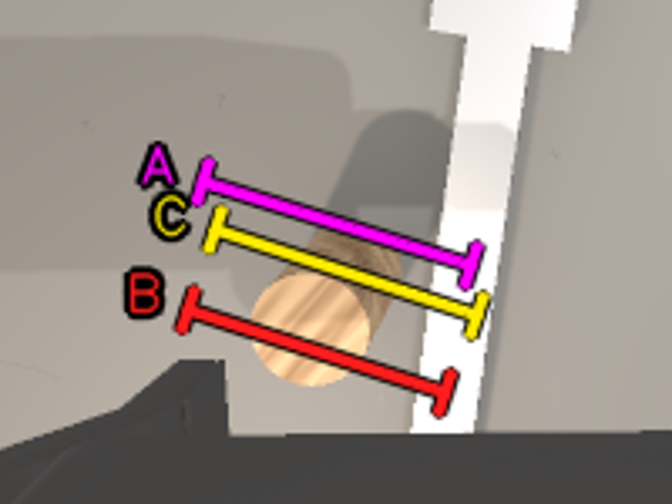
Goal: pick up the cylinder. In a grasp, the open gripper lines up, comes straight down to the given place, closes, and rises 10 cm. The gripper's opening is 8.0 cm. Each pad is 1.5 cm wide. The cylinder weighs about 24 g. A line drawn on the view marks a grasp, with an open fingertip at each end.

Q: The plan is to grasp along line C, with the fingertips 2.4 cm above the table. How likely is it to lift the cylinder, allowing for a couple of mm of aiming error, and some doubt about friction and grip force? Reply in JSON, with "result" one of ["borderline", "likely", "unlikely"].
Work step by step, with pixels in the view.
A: Open fingertips: [215, 229] and [477, 315]
Way in: clear.
The fingers overlap it by 2.5 cm from their tips.
Width at the pads: 3.1 cm
Once gripped, the pads press on it about 5° from head-on.
Weight: about 24 g
Center of mass: [332, 297], 1.0 cm horizontally from the middle of where it's gripped
The pads can hold that.
Answer: {"result": "likely"}
